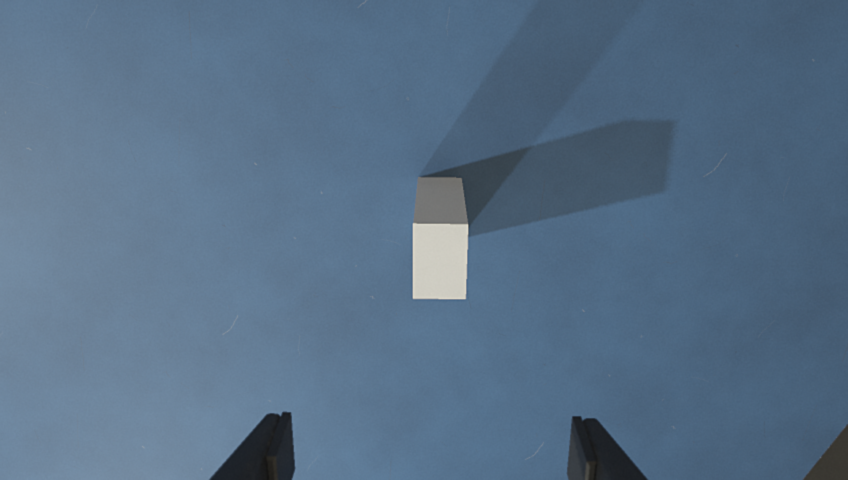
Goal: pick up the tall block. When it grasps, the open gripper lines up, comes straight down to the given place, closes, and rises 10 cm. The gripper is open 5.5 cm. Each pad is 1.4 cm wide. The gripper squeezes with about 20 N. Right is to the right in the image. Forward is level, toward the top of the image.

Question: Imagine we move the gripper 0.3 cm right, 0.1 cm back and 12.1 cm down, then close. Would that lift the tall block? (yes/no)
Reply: yes

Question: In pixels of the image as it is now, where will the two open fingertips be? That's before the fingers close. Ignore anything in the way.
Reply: [365, 241] and [515, 243]
